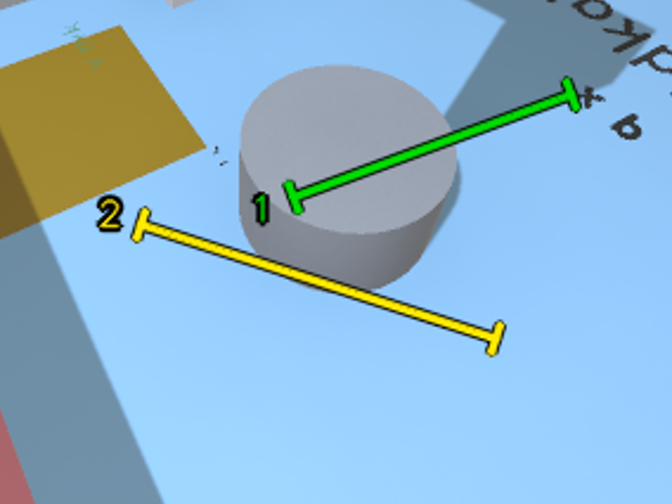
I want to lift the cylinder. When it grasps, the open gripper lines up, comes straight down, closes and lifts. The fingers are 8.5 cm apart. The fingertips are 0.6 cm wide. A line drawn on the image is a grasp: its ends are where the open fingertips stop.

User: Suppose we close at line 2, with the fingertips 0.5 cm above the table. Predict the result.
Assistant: A finger catches its edge, and pushes it aside.
